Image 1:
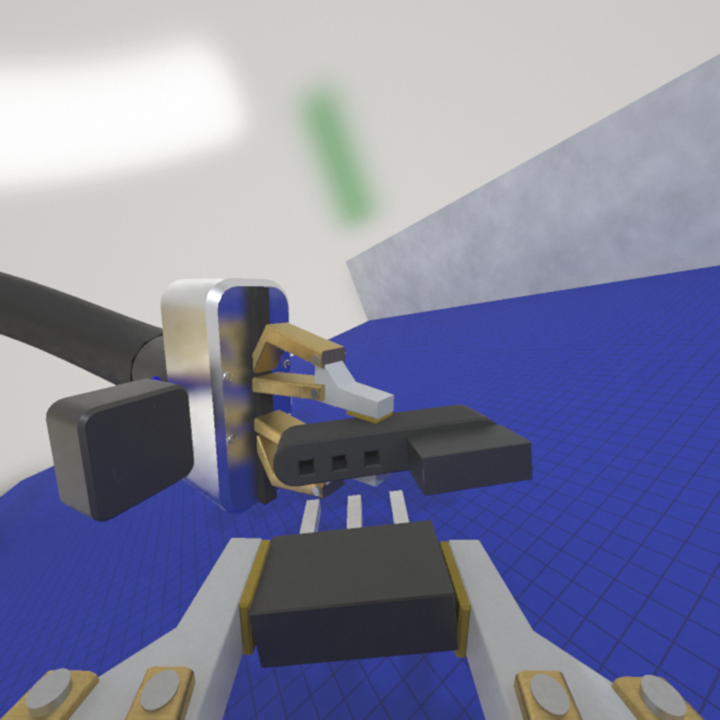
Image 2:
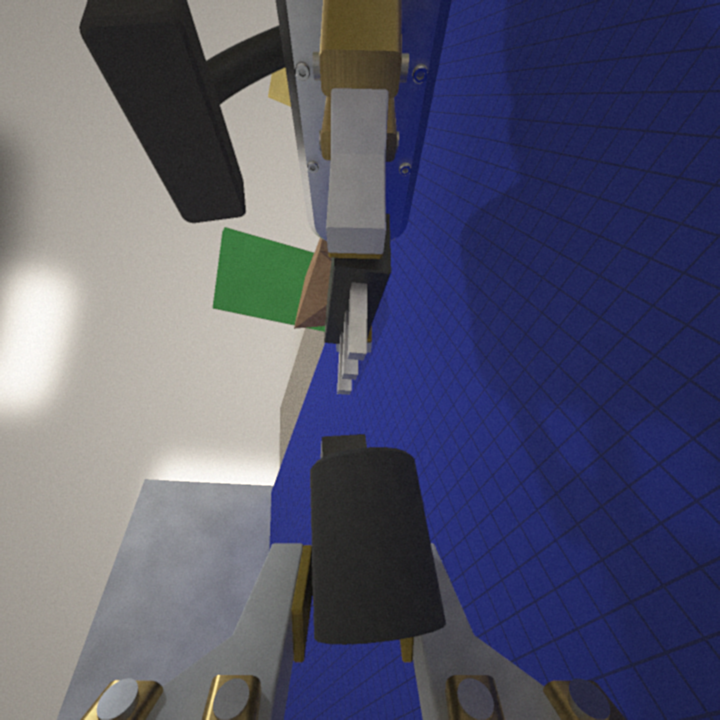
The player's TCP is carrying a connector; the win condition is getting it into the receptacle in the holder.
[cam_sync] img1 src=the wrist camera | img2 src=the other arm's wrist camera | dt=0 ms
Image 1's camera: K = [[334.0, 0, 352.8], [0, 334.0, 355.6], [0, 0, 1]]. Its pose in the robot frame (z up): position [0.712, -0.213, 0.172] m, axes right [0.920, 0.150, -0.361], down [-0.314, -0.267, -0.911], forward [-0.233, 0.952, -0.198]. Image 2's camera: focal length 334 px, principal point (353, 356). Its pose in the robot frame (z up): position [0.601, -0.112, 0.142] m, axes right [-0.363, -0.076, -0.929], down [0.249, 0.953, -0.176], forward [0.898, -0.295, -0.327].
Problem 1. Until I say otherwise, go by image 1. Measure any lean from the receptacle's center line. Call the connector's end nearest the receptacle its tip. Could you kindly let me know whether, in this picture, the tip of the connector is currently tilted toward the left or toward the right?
The tip is tilted toward the right.
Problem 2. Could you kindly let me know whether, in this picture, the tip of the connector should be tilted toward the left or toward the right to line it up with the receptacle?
The tip should be tilted toward the left.
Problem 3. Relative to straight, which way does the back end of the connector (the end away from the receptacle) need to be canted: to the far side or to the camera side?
Camera side
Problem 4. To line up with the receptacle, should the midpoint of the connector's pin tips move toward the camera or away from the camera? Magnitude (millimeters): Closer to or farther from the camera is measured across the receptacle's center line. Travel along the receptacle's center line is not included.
toward, 0.6 mm
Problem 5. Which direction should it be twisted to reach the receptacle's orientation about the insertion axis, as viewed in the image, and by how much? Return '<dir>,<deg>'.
clockwise,2.1
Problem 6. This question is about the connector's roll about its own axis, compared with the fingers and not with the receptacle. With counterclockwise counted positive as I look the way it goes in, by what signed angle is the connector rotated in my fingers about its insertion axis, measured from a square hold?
7.5°
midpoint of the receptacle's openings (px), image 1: (339, 463)
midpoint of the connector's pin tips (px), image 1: (355, 500)
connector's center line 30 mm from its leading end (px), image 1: (354, 597)
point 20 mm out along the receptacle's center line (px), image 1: (344, 490)
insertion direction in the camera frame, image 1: [-0.11, -0.10, 0.99]
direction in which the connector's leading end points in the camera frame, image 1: [0.01, -0.22, 0.97]
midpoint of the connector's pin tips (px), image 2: (349, 376)
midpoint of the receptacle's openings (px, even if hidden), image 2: (360, 482)
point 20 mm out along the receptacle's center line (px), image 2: (351, 393)
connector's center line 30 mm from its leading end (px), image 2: (352, 279)
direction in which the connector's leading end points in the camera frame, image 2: [-0.03, 0.90, -0.43]
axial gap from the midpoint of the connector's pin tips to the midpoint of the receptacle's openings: 25.7 mm
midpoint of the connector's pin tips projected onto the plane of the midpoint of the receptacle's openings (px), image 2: (360, 485)
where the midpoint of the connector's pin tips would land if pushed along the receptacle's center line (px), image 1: (346, 463)
